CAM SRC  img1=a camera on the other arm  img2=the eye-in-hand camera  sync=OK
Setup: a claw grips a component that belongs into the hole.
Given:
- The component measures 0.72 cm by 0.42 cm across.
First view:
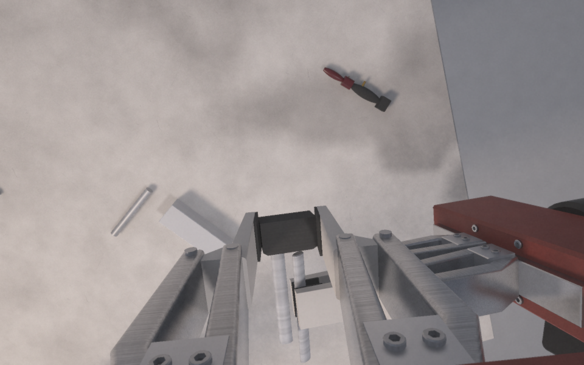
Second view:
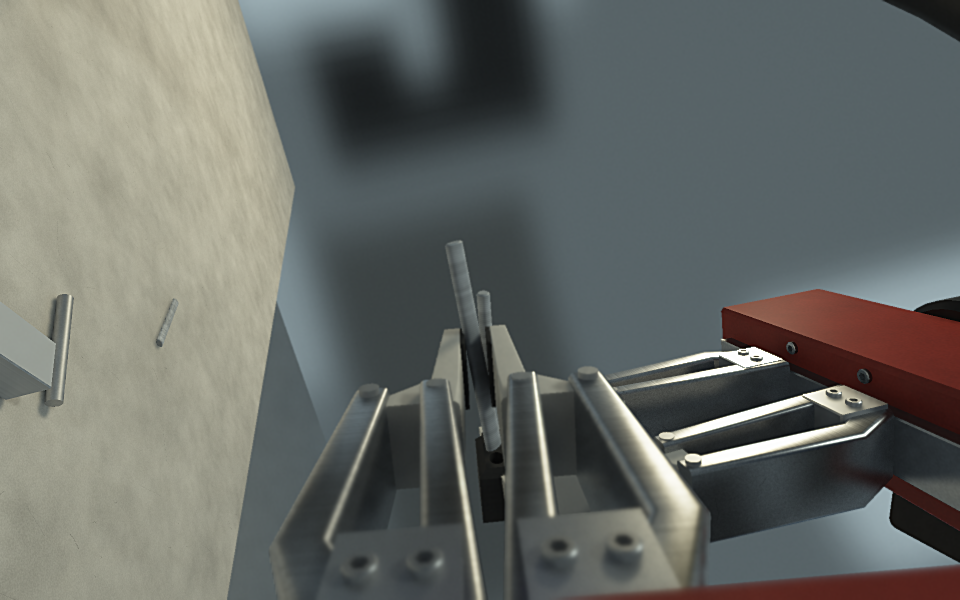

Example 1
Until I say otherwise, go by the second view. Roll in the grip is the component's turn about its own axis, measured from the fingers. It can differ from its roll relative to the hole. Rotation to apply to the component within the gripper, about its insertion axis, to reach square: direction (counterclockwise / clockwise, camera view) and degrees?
counterclockwise, 30°
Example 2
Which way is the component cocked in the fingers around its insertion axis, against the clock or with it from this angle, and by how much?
With the clock, 30°
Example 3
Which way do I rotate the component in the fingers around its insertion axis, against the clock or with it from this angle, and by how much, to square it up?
Against the clock, 30°
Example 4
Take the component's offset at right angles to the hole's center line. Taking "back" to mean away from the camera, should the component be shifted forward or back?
forward
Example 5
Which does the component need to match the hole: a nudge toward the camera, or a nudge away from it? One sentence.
It needs a nudge toward the camera.
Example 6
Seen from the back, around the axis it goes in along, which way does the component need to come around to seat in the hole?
Counterclockwise
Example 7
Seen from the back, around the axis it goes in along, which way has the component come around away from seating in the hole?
Clockwise
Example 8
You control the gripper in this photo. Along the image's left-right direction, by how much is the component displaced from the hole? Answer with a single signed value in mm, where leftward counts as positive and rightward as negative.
+0.6 mm
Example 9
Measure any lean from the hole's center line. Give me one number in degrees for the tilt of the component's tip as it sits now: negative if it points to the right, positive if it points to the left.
-6°
